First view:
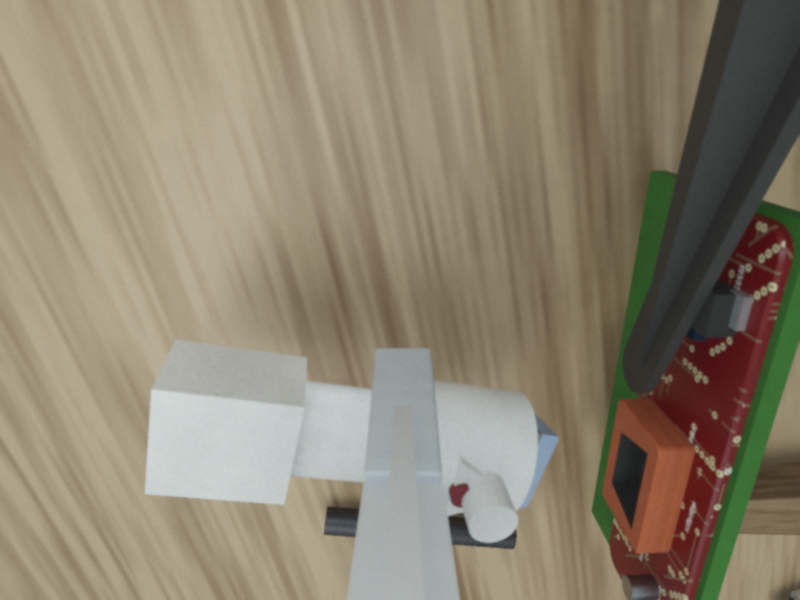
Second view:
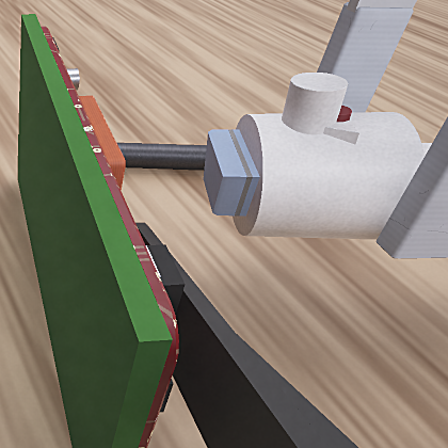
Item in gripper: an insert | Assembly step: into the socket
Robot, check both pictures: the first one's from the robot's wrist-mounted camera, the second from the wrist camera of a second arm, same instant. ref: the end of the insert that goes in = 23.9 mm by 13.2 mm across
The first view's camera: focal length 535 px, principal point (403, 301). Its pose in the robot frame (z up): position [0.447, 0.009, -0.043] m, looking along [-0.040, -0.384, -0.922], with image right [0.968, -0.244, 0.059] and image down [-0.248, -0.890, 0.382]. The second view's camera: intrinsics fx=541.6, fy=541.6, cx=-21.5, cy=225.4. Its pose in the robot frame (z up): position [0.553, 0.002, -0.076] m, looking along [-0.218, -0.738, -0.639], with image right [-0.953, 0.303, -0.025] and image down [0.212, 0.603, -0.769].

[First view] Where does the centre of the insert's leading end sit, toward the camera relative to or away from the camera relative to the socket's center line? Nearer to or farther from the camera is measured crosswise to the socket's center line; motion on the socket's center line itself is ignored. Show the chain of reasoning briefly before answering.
The first view: tip at (534, 455), socket at (627, 474)
The second view: tip at (211, 174), socket at (102, 163)
Let g be the gap along the axis, d the offset away from the first view's camera, and s the offset downward in the first view
s ≈ -5.8 mm
In the first view it looks 21.8 mm out along the axis: 0.91 g + 0.41 d + 0.01 s = 21.8
In the second view it looks 26.6 mm out along the axis: 0.97 g - 0.25 d - 0.07 s = 26.6
Solving: g = 25.9 mm, d = -4.2 mm
So: toward
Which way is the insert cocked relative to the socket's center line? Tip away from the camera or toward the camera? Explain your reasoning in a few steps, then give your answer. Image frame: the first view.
If it were straight, the insert would be seen about 74° from end-on
It's seen about 62° from end-on
Its back end leans 74 - 62 = 12° toward the camera, so its tip points away from the camera
So: away
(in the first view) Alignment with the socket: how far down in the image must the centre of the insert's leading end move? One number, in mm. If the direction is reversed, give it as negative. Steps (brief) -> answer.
Tip at (534, 455), socket at (627, 474)
Gap along the axis ≈ 26.0 mm
Pushed straight in, it lands at (631, 451)
Its miss has a component of 23.0 px up in the image
Scale that way ≈ 3.96 px/mm
Offset = 23.0 / 3.96 = 5.8 mm
So: 5.8
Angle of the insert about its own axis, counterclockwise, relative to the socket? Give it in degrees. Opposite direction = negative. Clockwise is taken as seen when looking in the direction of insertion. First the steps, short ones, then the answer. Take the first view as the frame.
Across its tip, its midline runs from (520, 486) to (549, 421)
Matched to the socket, that would run from (521, 488) to (548, 419)
So it's rolled about 4° clockwise
So: -4
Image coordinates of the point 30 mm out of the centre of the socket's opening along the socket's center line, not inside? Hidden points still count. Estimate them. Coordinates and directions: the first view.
(517, 479)
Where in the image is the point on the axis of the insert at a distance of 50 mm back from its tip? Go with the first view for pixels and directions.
(346, 435)
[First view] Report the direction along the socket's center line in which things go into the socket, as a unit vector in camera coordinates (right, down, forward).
[1.00, -0.02, 0.05]
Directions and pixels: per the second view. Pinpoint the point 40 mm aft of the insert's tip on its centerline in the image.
(391, 175)
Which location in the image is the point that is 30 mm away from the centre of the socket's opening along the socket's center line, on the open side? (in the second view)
(215, 157)
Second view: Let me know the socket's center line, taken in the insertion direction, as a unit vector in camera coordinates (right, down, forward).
[-1.00, 0.06, -0.03]
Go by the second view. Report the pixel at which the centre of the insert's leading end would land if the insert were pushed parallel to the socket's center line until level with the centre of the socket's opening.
(109, 180)
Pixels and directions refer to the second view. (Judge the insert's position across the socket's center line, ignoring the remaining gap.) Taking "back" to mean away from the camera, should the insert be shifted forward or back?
back
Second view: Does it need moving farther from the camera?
Yes.
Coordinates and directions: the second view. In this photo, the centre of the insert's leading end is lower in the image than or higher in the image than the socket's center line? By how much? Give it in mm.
lower, 4.5 mm
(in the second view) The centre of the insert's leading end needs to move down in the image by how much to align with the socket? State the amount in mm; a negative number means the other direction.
-4.5
